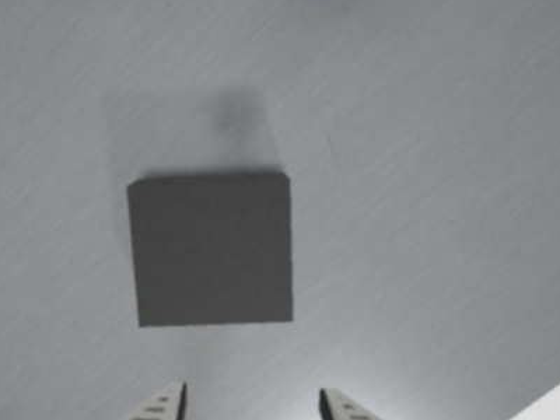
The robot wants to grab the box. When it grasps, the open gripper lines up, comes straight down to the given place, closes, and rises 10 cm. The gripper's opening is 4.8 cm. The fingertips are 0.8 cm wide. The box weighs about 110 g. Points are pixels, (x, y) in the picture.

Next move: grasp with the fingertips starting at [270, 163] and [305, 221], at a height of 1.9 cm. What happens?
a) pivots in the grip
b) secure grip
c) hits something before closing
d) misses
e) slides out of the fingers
e
